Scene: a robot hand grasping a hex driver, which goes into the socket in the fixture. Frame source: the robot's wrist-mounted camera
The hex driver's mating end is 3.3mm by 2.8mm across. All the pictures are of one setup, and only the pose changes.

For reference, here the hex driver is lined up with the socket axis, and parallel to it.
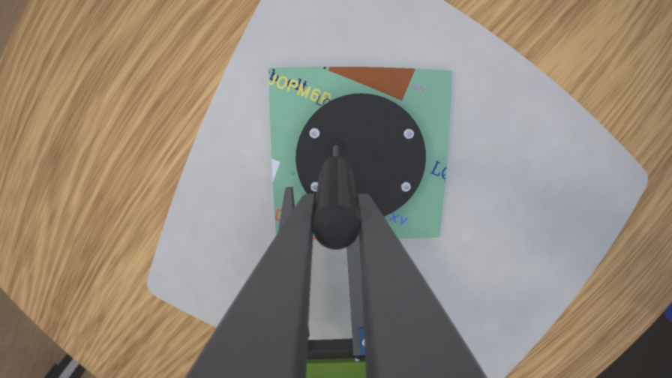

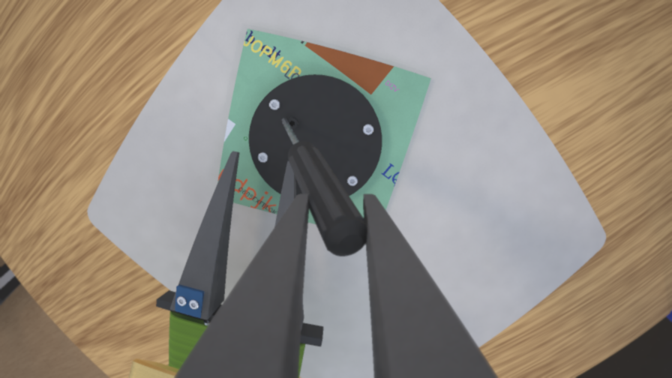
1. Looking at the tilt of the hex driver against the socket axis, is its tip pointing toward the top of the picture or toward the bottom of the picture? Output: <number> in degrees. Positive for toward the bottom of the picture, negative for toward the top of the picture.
-6
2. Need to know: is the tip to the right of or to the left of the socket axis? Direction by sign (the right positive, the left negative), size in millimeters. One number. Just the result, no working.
-4.3

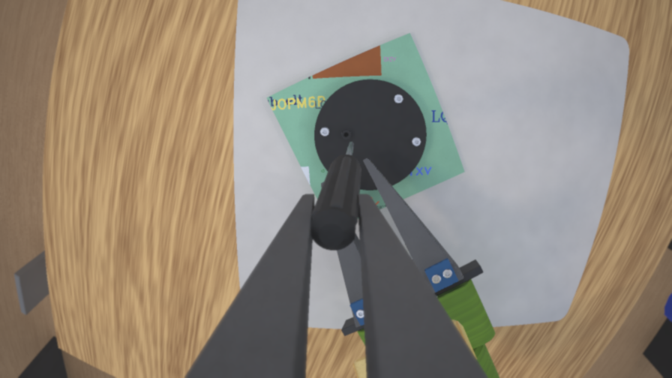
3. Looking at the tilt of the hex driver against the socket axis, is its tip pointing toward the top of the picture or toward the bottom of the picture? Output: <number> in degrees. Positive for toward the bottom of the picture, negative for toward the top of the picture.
-1
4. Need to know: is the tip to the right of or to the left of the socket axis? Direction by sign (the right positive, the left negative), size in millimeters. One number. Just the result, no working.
2.1

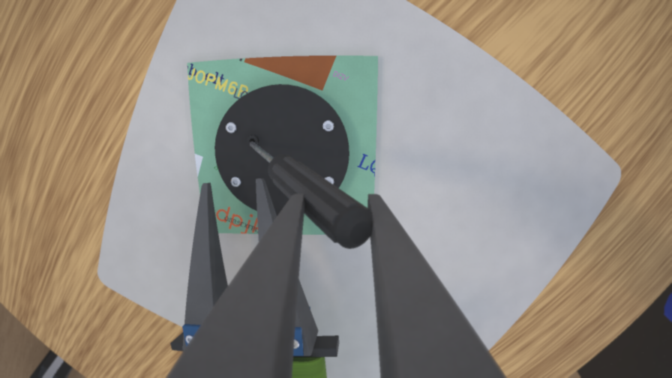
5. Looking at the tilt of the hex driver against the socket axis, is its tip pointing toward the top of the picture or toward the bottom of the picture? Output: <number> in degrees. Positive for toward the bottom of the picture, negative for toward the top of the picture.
0
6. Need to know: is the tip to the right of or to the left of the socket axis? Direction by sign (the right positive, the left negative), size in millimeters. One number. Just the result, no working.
0.0

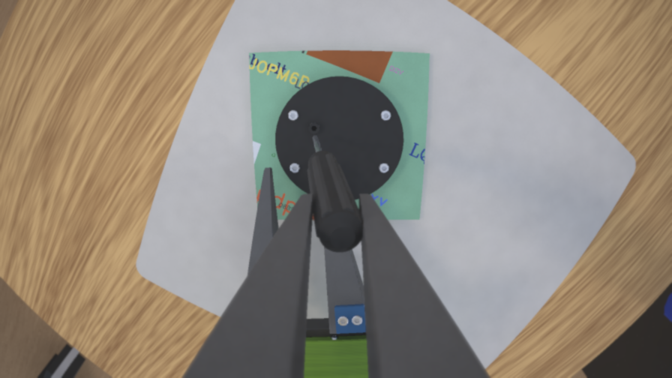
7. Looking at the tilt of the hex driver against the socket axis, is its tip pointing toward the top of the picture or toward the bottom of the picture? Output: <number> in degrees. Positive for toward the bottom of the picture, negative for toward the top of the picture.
-2
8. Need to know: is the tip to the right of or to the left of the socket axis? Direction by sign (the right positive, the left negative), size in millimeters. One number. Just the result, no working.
1.1

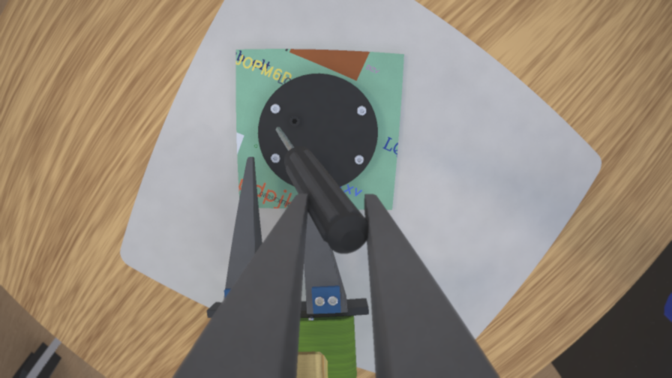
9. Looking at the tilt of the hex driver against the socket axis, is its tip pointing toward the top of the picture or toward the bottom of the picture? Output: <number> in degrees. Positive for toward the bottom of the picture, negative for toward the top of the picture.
-6
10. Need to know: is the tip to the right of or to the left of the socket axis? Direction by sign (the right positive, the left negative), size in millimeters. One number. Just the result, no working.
-8.1
